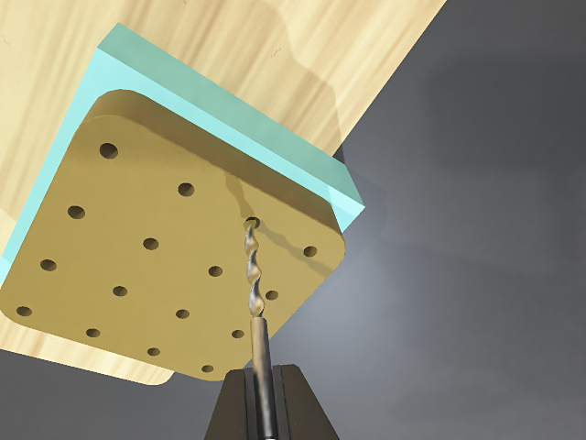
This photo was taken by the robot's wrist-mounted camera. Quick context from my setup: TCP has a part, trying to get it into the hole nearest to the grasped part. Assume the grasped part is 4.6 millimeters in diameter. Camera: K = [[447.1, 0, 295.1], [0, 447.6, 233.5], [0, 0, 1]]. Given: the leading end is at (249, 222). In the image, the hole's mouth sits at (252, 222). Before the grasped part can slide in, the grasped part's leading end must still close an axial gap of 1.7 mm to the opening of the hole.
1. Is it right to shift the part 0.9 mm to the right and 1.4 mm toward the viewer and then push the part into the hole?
Not yet. That move goes the wrong way. Swing the part's tail end 7.9° toward the viewer, pivoting on its leading end. Move the part 0.9 mm to the right and 1.4 mm away from the viewer. Then guide it straight in.

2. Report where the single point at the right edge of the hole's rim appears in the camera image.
(260, 222)

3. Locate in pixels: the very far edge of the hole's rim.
(253, 229)

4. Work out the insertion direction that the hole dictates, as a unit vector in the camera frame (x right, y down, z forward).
[-0.13, -0.59, 0.80]

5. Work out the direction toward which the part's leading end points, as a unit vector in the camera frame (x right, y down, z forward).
[-0.13, -0.69, 0.71]

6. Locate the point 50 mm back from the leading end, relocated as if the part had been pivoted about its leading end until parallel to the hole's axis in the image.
(260, 340)

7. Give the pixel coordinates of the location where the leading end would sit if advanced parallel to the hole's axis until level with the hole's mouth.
(249, 219)
